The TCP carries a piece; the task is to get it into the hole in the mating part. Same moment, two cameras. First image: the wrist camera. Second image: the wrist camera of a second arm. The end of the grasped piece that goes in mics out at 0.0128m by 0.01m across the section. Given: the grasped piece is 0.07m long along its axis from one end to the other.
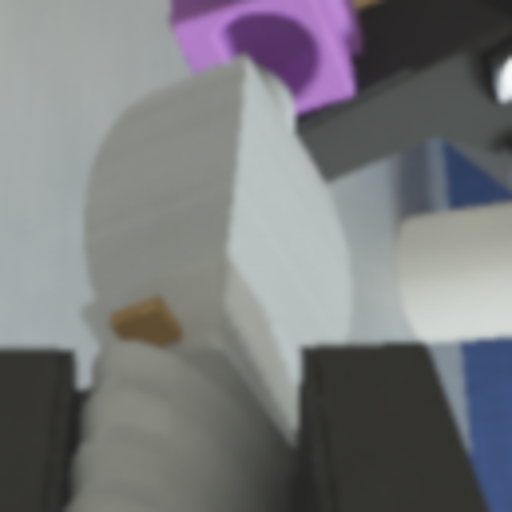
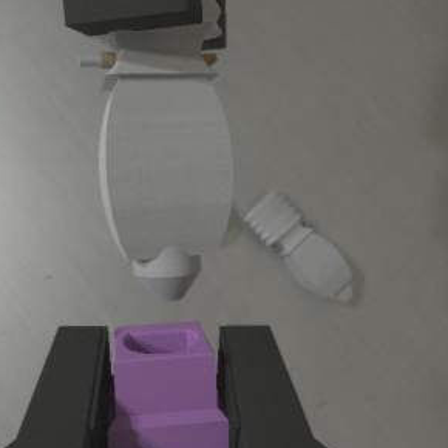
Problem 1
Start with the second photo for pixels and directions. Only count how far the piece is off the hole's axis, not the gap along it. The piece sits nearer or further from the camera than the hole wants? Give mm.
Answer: Further, 3 mm.
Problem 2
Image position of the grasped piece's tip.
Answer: (169, 297)
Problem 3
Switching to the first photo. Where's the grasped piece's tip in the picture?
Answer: (236, 84)
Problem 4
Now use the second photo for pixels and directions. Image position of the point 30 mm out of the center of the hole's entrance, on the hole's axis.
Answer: (152, 175)
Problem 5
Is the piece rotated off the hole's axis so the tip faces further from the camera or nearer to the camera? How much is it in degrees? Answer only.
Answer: 3° nearer
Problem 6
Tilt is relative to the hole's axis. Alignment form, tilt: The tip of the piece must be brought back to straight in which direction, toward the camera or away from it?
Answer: The tip must be brought back 3° away from the camera.
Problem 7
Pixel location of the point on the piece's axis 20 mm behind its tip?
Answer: (163, 191)
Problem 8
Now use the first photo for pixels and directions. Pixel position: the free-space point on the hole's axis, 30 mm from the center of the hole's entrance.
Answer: (267, 230)
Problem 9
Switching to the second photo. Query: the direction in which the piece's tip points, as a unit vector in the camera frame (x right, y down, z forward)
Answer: [0.05, 1.00, -0.02]
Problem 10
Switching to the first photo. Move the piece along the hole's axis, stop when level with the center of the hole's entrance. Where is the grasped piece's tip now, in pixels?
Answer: (237, 52)
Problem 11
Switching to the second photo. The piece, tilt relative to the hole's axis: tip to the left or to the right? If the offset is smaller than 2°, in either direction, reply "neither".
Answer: neither
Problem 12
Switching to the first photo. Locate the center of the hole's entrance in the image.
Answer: (262, 61)
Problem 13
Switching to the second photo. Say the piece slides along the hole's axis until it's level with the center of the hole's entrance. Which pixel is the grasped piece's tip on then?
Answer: (170, 332)
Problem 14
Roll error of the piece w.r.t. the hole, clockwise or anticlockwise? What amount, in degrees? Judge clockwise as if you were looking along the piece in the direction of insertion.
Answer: 7° anticlockwise
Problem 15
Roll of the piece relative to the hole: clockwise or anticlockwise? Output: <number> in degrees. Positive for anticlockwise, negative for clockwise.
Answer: 7
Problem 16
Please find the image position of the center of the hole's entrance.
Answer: (160, 338)
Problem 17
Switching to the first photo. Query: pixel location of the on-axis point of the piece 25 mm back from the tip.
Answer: (222, 236)
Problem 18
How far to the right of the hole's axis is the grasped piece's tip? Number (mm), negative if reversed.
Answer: -3
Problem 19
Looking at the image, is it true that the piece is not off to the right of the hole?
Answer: Yes
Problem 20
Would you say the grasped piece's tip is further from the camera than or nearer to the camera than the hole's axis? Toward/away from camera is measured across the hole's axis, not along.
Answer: Nearer
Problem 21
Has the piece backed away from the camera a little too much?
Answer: No
